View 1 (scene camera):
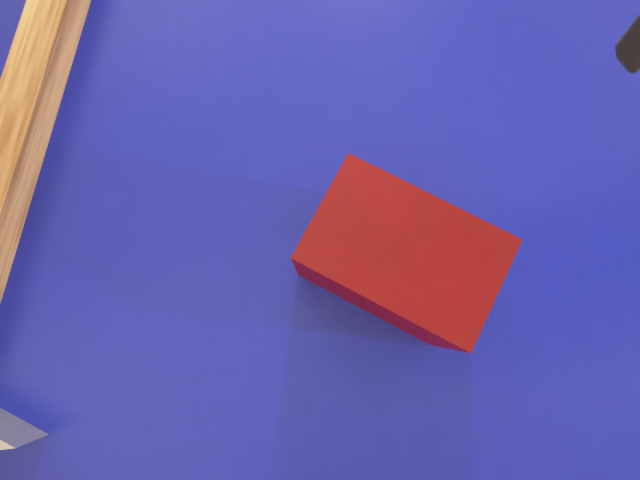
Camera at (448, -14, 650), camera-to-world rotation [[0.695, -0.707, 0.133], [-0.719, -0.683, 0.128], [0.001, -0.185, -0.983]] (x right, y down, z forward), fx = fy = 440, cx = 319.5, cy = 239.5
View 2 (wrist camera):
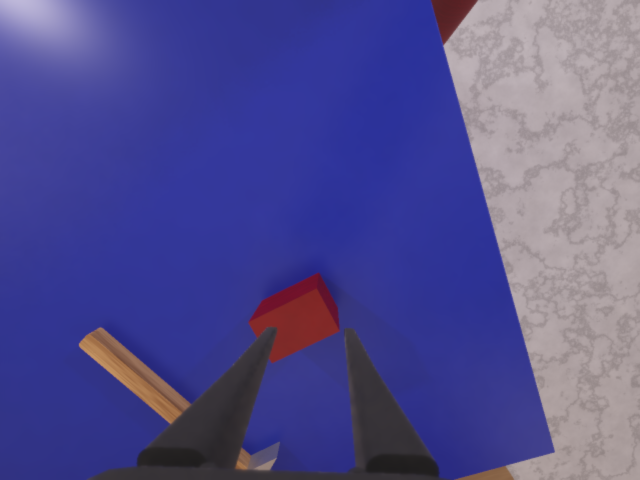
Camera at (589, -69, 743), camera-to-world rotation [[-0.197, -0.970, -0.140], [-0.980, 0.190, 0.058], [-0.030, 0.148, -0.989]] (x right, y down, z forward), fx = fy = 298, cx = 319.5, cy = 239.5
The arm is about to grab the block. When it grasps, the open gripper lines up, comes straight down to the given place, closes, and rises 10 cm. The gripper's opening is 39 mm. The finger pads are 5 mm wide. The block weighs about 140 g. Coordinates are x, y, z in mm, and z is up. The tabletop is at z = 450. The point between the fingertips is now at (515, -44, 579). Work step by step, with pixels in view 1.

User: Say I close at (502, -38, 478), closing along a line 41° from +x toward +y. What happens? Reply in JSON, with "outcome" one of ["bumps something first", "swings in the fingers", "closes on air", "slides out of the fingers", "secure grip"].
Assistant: Open fingertips: (458, 315) and (457, 216)
Their height above the table: 28 mm
Way in: a finger hits the block at (477, 314).
Answer: {"outcome": "bumps something first"}
